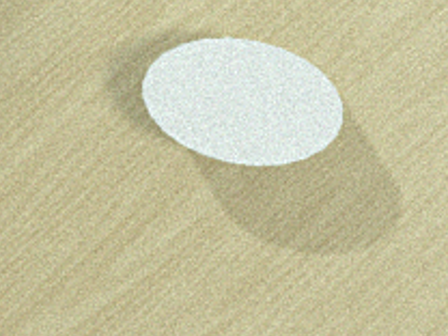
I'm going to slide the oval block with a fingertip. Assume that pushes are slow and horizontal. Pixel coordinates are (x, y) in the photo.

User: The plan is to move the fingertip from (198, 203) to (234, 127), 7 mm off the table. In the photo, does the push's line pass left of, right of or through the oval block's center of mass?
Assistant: Through it

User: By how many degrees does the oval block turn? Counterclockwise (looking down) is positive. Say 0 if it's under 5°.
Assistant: 0
